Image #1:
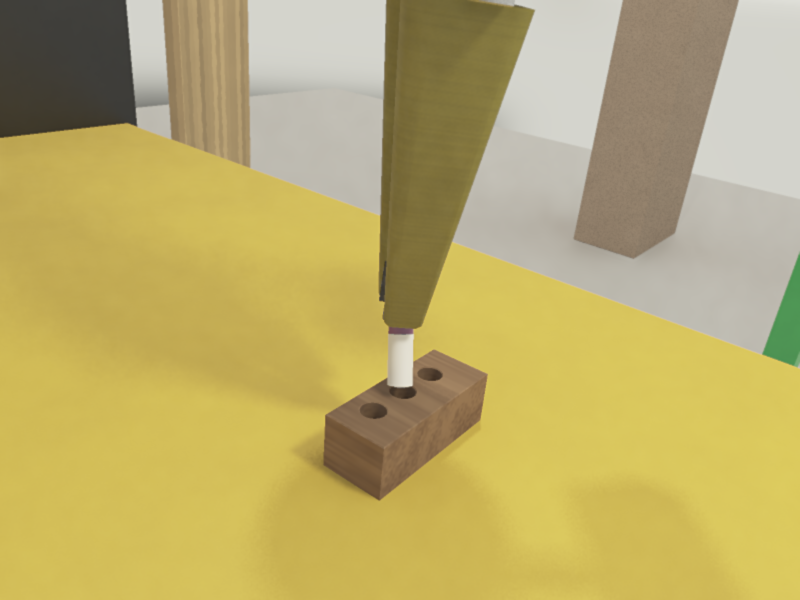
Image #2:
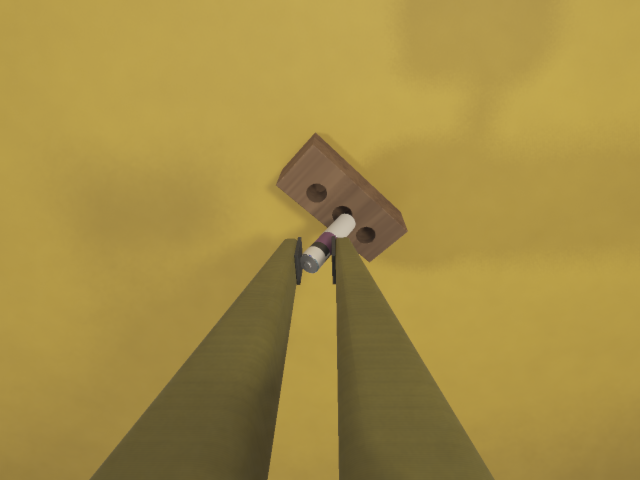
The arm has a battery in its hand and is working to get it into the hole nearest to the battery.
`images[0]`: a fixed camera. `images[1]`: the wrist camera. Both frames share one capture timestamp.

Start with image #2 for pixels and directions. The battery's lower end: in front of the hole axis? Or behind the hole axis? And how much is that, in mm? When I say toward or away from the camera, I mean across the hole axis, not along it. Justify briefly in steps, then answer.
Image #2: tip at (346, 222), hole at (342, 215)
Image #1: tip at (399, 385), hole at (402, 390)
Let g be the gap along the axis, d the offset away from image #2's camera, and s the offset to the right in image #2
s ≈ 2.5 mm
In image #2 it looks 3.8 mm out along the axis: 0.45 g + 0.89 d - 0.01 s = 3.8
In image #1 it looks 2.0 mm out along the axis: 0.83 g - 0.11 d - 0.54 s = 2.0
Solving: g = 4.3 mm, d = 2.1 mm
Answer: 2.1 mm behind
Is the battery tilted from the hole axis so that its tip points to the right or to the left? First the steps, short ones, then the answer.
Tip at (346, 222)
30 mm back along its center line: (322, 248)
If it were straight, that would be at (348, 251)
The difference has a component of 26.4 px to the left
At about 2.06 px/mm, that's 26.4 / 2.06 = 12.8 mm
Its rear end leans asin(12.8 / 30) = 25° that way, so its tip points to the right
Answer: Right
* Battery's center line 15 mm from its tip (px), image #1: (400, 349)
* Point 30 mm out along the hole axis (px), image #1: (409, 329)
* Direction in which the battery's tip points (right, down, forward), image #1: [-0.02, 1.00, 0.02]
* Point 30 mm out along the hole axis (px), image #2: (343, 243)
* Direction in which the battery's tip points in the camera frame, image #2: [0.46, -0.48, 0.75]
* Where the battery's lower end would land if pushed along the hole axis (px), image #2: (346, 218)
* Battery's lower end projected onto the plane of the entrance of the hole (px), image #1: (399, 394)
